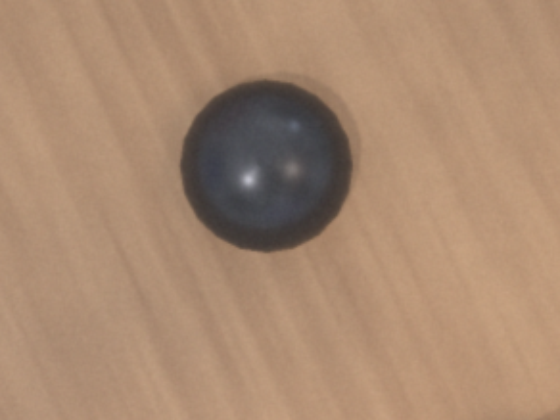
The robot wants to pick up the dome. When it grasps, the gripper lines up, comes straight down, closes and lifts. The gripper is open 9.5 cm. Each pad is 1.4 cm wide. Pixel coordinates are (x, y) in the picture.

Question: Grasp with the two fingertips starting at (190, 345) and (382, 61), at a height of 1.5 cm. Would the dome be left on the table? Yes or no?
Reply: Yes
